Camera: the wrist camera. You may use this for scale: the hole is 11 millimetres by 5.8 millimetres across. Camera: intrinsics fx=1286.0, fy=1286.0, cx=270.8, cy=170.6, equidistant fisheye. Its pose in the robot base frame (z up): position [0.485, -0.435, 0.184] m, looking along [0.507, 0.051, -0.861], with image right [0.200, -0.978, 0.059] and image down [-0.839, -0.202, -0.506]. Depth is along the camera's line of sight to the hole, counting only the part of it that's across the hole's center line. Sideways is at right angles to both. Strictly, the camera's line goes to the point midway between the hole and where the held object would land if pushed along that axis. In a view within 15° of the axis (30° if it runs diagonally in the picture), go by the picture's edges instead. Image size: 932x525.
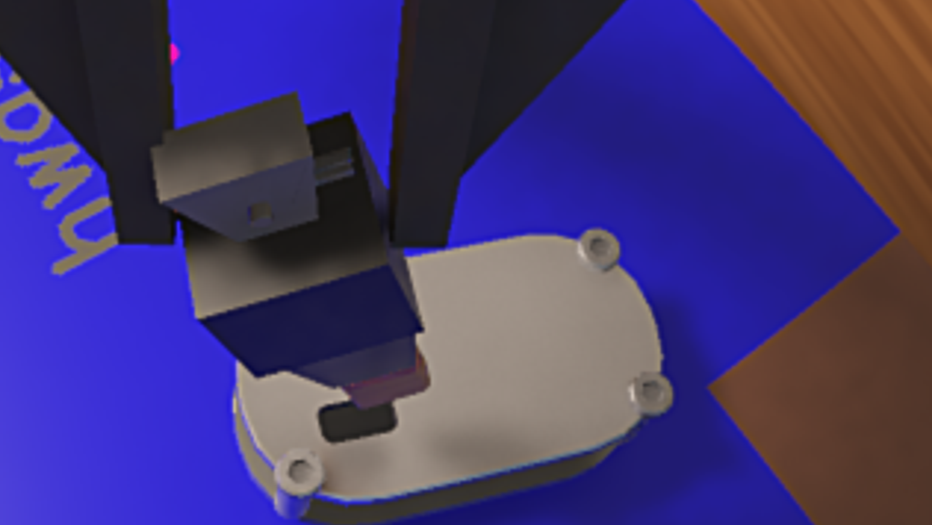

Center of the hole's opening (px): (357, 418)
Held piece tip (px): (390, 382)
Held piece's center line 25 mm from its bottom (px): (347, 320)
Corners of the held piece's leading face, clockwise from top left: (349, 375), (422, 354), (431, 389), (357, 410)
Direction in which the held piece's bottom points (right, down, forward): [0.27, 0.43, 0.86]
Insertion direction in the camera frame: [-0.06, 0.51, 0.86]
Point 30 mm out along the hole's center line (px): (388, 333)
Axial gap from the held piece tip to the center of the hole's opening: 15 mm
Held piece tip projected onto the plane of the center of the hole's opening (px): (374, 422)
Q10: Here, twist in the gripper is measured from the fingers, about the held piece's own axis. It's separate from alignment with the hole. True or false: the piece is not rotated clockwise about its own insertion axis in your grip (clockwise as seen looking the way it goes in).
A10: True
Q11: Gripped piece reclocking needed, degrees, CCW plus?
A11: -12°
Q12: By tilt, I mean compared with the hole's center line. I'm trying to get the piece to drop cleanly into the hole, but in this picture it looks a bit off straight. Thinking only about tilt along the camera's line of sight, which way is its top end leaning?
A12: Toward the camera
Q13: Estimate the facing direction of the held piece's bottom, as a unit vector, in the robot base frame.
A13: [0.13, -0.31, -0.94]
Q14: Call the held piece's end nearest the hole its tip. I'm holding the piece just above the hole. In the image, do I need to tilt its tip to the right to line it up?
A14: No
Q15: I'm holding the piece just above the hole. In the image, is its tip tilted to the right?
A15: Yes
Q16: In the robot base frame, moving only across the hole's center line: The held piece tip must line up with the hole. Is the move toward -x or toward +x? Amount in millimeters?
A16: 0 mm
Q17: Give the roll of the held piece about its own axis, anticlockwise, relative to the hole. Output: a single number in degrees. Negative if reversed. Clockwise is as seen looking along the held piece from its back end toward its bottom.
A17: -2
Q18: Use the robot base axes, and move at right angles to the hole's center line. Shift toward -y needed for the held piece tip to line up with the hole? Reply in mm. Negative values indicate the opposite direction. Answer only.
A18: -2
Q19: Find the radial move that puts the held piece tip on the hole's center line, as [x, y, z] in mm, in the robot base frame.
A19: [0.0, 2.4, 0.0]
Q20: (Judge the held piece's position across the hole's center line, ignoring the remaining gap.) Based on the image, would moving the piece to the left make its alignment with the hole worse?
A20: No
